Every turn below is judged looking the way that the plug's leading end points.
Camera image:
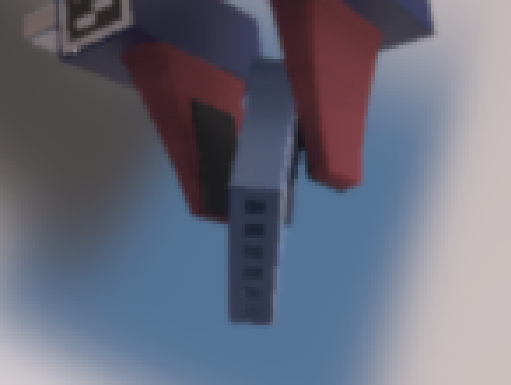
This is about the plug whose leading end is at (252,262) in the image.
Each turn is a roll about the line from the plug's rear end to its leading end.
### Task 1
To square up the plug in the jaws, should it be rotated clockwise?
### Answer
Yes

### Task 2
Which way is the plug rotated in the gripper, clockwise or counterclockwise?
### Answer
Counterclockwise
